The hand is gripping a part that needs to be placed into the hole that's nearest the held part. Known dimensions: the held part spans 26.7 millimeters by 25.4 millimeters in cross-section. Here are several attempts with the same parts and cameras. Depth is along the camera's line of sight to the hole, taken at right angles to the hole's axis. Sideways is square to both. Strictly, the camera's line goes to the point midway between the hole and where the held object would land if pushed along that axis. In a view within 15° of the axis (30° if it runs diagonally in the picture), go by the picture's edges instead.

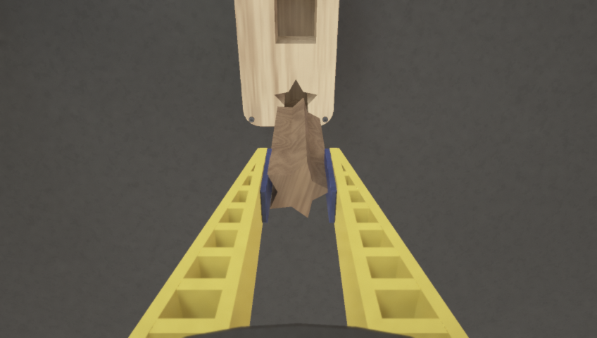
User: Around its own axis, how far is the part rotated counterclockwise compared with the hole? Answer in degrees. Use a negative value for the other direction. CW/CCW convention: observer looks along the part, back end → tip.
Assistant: -17

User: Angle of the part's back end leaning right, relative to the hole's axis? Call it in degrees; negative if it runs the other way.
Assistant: 0

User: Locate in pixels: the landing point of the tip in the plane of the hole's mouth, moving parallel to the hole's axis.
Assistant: x=296, y=104

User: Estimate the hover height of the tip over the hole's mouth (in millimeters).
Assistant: 27 mm

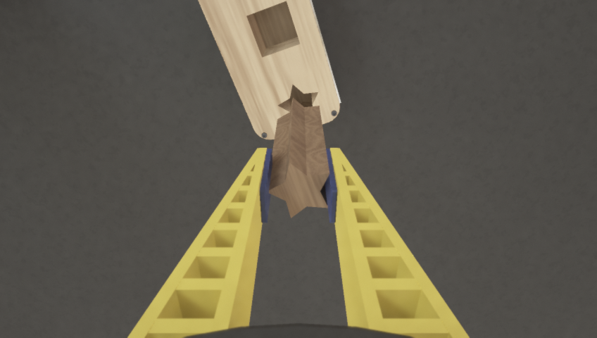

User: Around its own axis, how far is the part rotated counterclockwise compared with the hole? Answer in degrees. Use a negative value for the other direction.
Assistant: 0

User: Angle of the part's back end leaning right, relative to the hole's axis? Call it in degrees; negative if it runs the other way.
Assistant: 0

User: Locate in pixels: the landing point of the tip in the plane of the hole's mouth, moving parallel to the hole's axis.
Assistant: x=300, y=105

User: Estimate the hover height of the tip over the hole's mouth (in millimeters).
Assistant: 25 mm

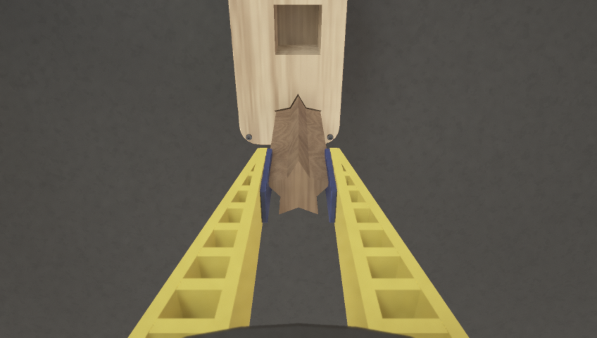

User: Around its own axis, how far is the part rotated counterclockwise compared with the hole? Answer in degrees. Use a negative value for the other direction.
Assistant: 0

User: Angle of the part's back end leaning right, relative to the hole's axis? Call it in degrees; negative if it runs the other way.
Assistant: 0

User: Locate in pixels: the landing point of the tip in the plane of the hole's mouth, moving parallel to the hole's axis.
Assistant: x=298, y=118

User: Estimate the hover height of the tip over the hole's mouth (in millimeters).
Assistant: 0 mm

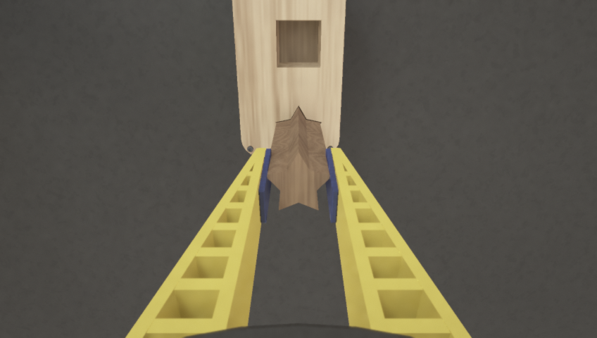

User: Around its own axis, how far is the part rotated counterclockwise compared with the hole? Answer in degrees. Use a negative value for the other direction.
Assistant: 0

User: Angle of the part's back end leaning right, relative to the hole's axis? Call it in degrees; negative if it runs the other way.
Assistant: 0

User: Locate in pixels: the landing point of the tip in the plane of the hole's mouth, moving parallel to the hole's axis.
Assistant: x=298, y=129

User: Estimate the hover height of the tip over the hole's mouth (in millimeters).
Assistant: 1 mm

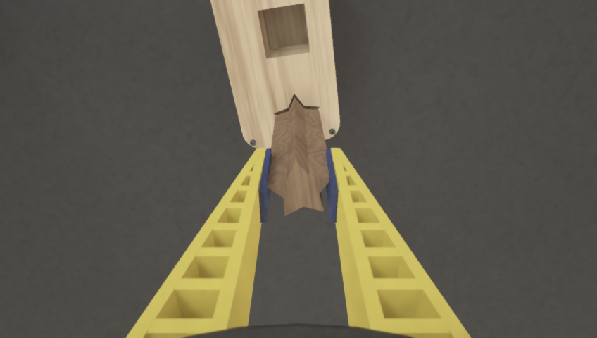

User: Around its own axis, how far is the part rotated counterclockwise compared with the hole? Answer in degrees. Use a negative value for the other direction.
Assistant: 0

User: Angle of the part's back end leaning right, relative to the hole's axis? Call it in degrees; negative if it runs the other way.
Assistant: 0

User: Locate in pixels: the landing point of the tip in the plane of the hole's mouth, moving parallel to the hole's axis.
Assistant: x=297, y=117

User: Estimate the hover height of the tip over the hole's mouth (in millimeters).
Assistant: 3 mm

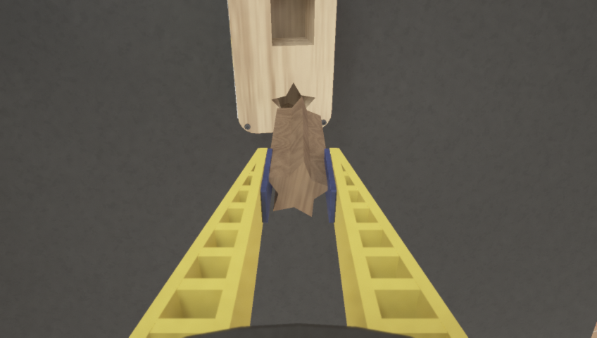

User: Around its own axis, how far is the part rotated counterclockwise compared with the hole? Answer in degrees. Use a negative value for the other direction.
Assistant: -10

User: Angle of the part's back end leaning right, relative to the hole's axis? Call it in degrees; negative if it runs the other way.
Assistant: -8

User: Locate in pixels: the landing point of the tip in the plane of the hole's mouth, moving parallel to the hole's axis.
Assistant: x=293, y=109

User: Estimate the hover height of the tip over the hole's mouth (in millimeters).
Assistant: 18 mm
